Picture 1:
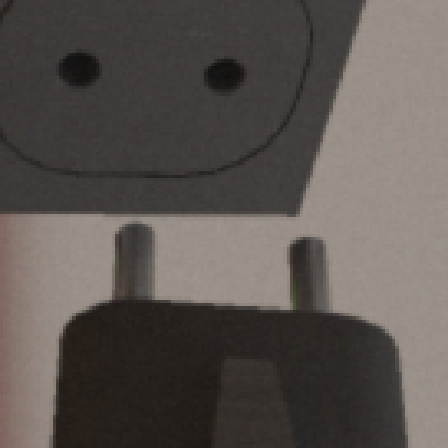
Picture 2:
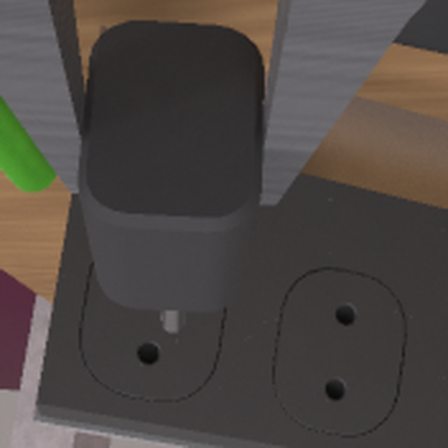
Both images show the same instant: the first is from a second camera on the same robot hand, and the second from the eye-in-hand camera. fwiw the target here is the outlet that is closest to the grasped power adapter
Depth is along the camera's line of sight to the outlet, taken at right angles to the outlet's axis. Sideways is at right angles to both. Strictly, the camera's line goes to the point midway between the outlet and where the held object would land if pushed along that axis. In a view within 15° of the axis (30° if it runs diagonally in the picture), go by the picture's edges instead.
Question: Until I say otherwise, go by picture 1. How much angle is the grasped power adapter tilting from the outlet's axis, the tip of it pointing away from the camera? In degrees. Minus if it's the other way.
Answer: -5
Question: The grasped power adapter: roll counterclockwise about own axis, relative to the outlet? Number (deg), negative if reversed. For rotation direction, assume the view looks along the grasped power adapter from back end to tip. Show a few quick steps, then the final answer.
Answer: Across its tip, its midline runs from (117, 230) to (326, 247)
Matched to the outlet, that would run from (118, 224) to (324, 253)
So it's rolled about 5° counterclockwise
Final answer: 5
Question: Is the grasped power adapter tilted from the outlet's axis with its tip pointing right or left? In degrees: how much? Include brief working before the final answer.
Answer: Tip at (222, 239)
10 mm back along its center line: (223, 312)
If it were straight, that would be at (244, 302)
The difference has a component of 23.1 px left
At about 9.53 px/mm, that's 23.1 / 9.53 = 2.4 mm
Its back end leans asin(2.4 / 10) = 14° that way, so its tip points right
Final answer: 14° right
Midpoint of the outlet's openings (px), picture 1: (151, 73)
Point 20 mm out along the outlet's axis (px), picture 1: (183, 172)
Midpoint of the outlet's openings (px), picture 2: (155, 313)
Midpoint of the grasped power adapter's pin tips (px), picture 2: (175, 277)
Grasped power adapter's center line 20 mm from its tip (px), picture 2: (174, 213)
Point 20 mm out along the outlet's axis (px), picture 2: (166, 287)
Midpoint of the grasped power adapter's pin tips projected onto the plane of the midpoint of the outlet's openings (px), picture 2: (155, 321)
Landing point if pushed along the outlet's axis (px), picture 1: (165, 71)
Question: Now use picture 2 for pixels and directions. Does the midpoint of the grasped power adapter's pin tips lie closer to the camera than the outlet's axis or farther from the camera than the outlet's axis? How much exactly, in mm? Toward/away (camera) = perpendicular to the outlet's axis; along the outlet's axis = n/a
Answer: 1.6 mm closer
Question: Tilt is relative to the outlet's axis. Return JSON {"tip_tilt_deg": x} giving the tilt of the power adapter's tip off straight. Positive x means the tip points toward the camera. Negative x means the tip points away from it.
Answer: {"tip_tilt_deg": 8}
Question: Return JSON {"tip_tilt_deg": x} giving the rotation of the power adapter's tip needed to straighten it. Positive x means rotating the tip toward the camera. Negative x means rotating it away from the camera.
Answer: {"tip_tilt_deg": -8}
